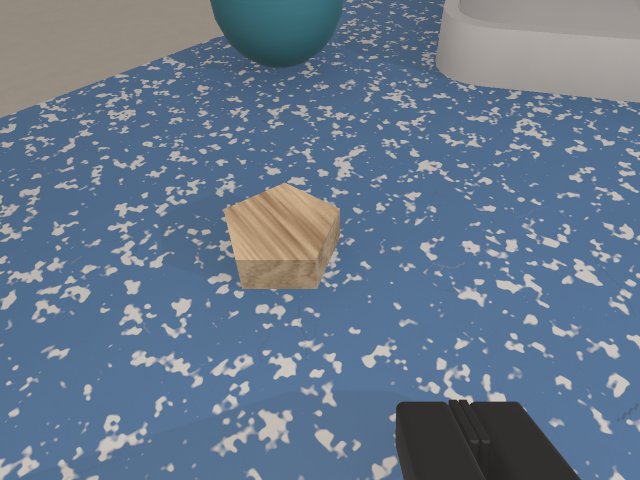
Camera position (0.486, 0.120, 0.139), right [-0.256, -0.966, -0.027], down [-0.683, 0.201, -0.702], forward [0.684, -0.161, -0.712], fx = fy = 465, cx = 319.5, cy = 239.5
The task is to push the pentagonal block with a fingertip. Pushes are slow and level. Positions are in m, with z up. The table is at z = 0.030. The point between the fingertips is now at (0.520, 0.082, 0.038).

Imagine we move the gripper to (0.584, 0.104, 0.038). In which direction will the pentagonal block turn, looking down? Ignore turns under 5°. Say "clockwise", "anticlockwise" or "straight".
straight

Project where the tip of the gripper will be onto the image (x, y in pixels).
(297, 242)
